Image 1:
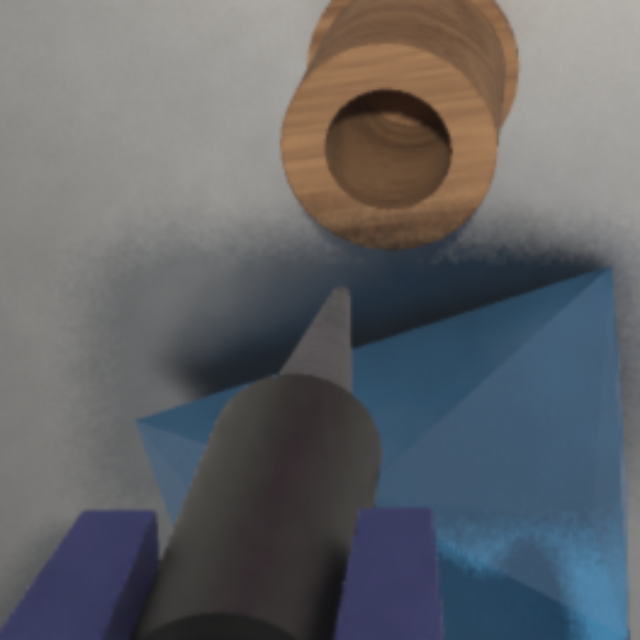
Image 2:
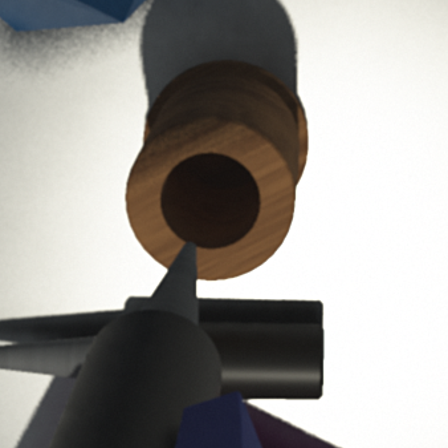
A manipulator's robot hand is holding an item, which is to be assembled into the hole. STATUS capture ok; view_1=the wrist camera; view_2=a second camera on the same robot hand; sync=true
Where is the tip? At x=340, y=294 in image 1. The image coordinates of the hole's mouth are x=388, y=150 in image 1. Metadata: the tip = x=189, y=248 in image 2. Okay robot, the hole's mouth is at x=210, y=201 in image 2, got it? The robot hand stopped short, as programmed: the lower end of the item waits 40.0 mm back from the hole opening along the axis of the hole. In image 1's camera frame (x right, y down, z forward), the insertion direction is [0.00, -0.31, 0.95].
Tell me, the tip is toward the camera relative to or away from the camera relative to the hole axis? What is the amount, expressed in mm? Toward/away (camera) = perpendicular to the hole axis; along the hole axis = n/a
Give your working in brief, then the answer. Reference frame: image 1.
Image 1: tip at x=340, y=294, hole at x=388, y=150
Image 2: tip at x=189, y=248, hole at x=210, y=201
Let g be the gap along the axis, d the offset away from image 1's camera, and s the offset to the right in image 1
s ≈ -0.3 mm
In image 1 it looks 17.5 mm out along the axis: 0.33 g + 0.94 d = 17.5
In image 2 it looks 7.4 mm out along the axis: 0.29 g - 0.91 d + 0.28 s = 7.4
Solving: g = 40.1 mm, d = 4.5 mm
=> Away, 4.5 mm
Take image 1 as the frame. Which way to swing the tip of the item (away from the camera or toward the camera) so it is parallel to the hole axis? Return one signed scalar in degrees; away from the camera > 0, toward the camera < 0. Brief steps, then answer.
Tip at x=340, y=294
50 mm back along its center line: x=281, y=504
If it were straight, that would be at x=269, y=523
The difference has a component of 21.5 px toward the camera
At about 10.13 px/mm, that's 21.5 / 10.13 = 2.1 mm
Its tail end leans asin(2.1 / 50) = 2° that way, so its tip points away from the camera
=> -2
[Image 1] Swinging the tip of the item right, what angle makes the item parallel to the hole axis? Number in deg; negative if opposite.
1
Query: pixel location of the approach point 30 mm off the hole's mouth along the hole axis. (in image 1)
x=364, y=228
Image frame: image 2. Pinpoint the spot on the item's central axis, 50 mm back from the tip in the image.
x=141, y=413
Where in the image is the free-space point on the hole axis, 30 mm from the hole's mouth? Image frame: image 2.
x=194, y=256
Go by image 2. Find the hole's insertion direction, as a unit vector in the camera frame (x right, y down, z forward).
[-0.03, -0.23, 0.97]
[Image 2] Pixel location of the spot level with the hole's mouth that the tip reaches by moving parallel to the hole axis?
x=211, y=175
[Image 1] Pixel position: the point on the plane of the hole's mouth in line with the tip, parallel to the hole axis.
x=376, y=179
